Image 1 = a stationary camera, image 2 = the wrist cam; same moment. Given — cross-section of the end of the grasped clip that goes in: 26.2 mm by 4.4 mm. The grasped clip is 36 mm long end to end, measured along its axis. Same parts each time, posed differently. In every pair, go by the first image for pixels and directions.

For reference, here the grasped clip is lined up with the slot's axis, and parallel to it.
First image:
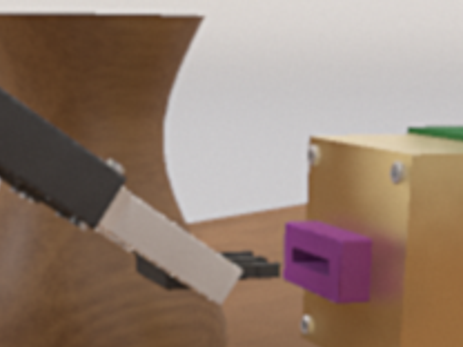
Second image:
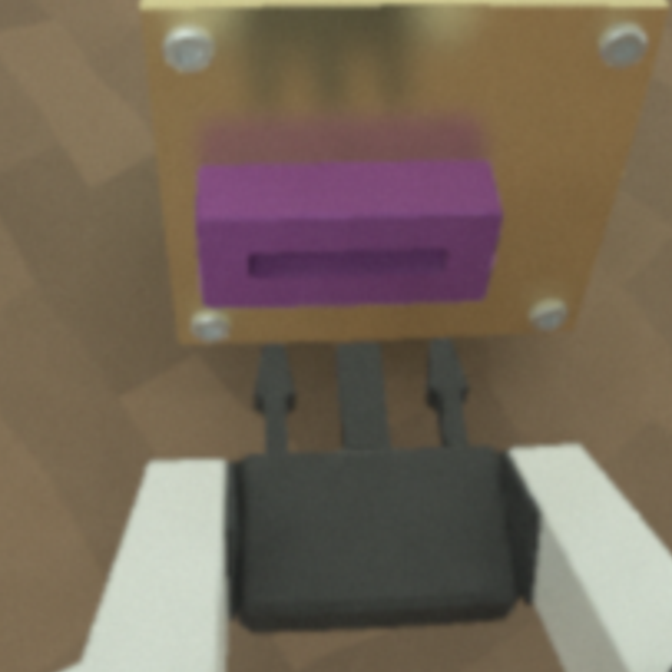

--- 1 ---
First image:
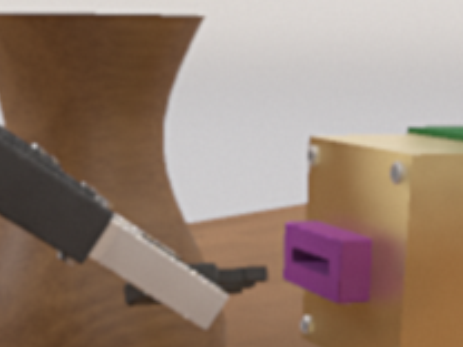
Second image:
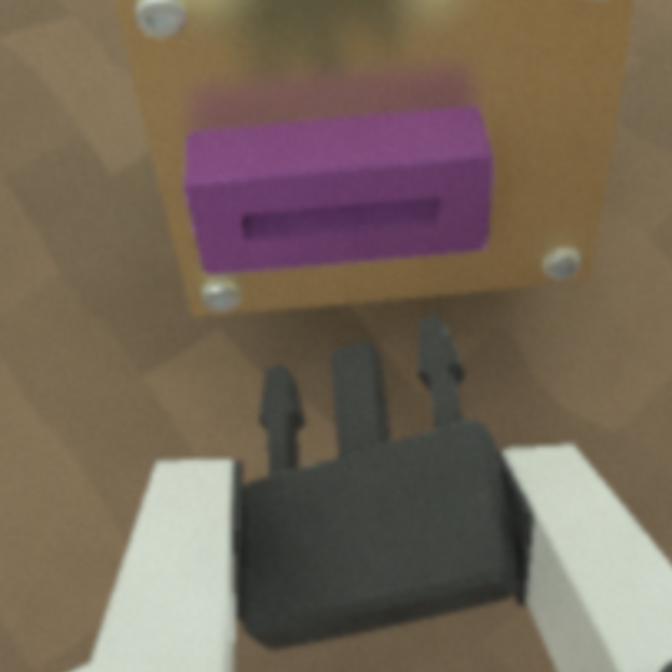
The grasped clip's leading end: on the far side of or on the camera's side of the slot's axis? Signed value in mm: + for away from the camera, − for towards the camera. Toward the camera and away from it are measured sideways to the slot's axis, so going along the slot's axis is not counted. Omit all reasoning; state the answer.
0.8
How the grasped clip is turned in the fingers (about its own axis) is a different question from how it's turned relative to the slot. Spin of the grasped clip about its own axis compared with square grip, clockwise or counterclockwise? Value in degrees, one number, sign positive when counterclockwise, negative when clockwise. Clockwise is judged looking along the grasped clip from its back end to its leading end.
26
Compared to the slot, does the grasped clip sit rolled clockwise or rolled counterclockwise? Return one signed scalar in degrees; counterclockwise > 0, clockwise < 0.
20
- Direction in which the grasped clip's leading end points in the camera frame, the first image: [0.94, -0.09, 0.32]

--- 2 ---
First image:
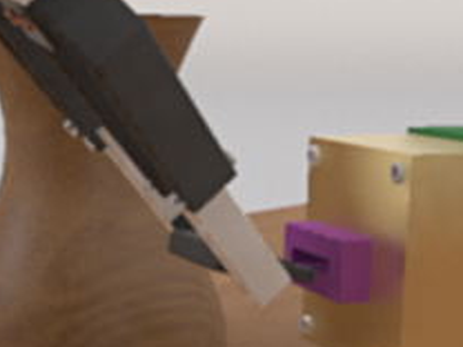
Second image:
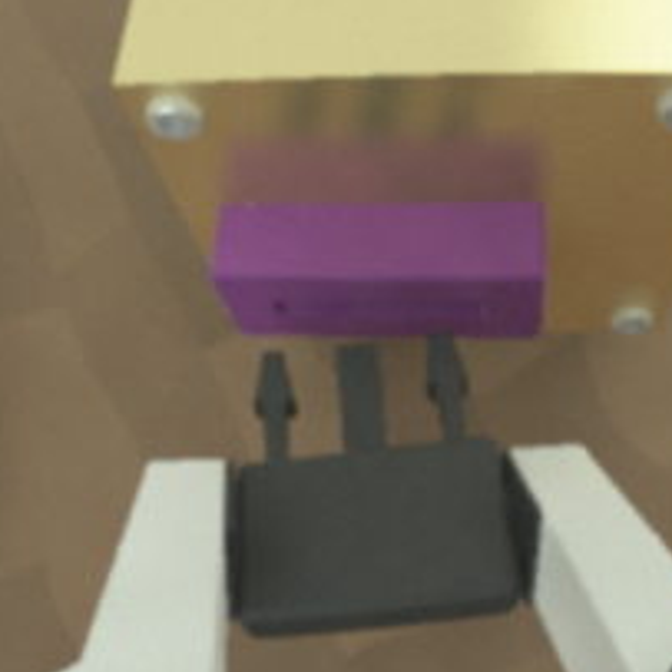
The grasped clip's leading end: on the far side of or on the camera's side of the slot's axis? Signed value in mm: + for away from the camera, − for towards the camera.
3.5
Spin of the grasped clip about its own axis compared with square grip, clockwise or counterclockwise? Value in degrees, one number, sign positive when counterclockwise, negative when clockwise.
8
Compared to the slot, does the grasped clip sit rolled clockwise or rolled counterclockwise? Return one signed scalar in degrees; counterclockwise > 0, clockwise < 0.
-2
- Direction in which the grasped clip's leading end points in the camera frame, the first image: [0.84, 0.09, 0.53]

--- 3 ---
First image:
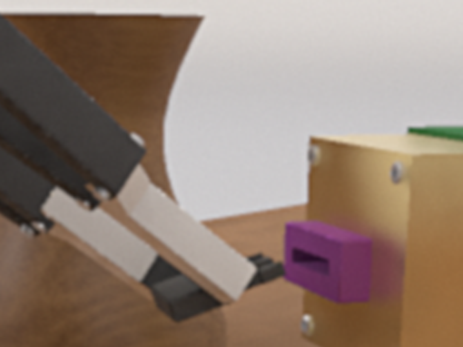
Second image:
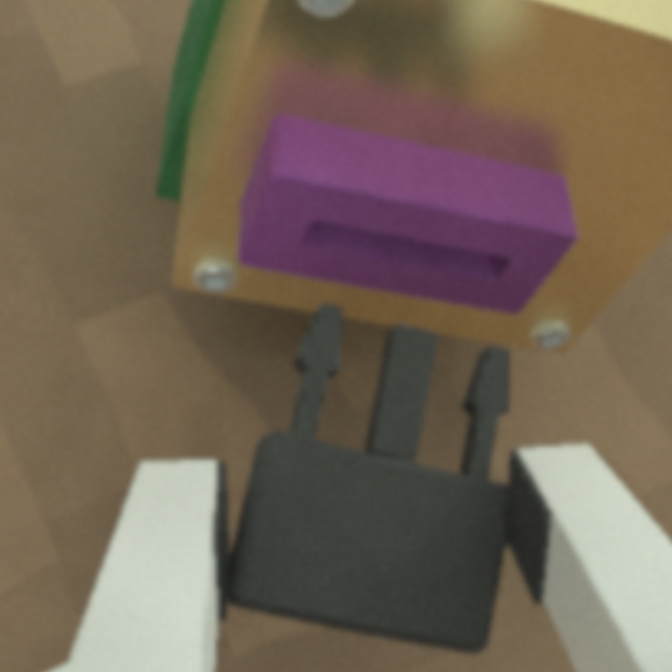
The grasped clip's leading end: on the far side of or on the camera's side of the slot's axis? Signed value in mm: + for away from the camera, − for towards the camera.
0.0
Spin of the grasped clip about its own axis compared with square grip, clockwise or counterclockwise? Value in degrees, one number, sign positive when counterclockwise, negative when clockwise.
-9
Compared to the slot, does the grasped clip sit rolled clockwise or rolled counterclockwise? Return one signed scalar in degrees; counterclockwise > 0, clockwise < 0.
4
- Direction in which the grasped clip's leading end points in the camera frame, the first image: [0.93, -0.36, 0.11]
